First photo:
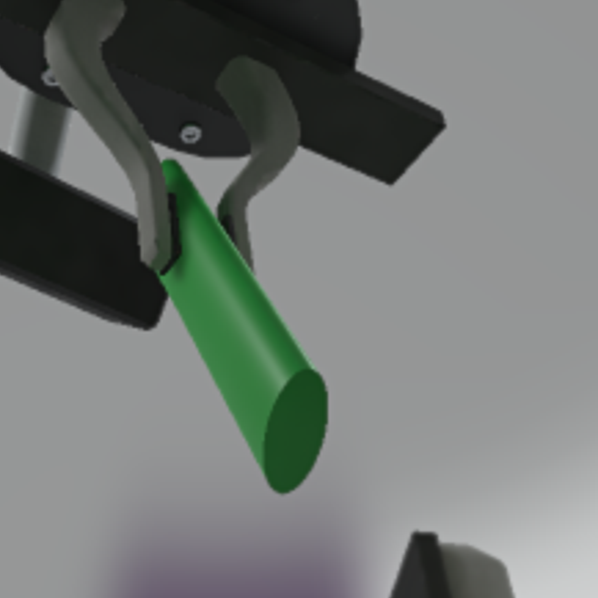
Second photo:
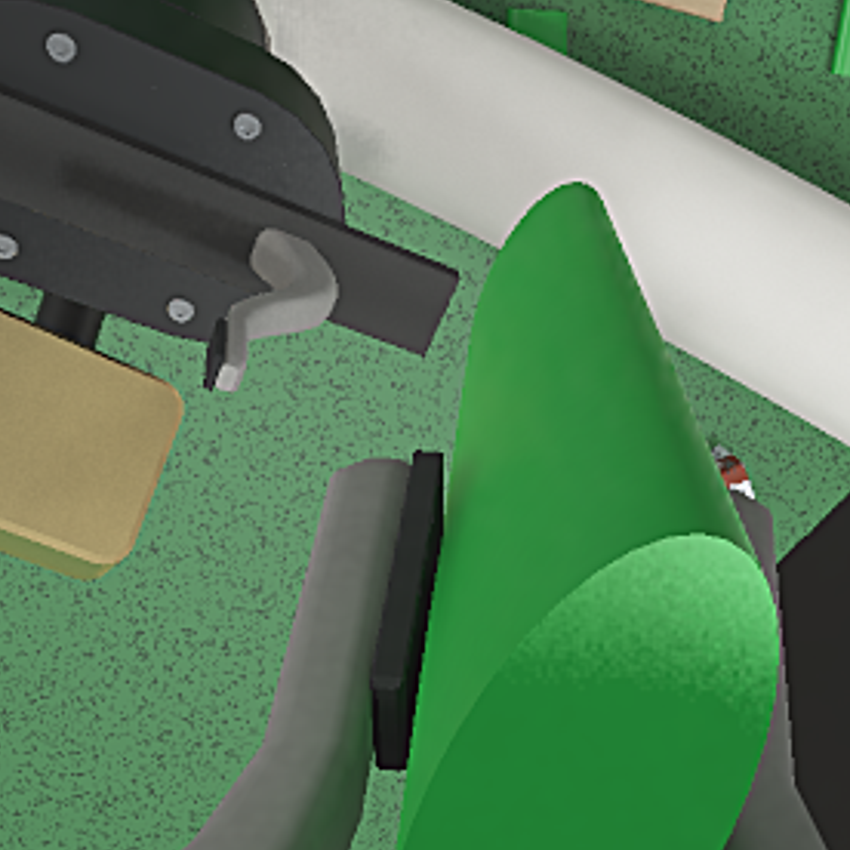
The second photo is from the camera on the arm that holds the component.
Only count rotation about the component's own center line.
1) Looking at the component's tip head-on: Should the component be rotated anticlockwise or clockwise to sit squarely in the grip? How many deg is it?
Clockwise, 20°
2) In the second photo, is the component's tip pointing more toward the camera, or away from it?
Away
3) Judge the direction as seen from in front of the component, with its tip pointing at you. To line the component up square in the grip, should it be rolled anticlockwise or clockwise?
Clockwise
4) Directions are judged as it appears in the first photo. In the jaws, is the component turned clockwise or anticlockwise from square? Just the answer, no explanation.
Anticlockwise
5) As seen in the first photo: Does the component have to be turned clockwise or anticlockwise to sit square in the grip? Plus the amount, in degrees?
Clockwise, 20°
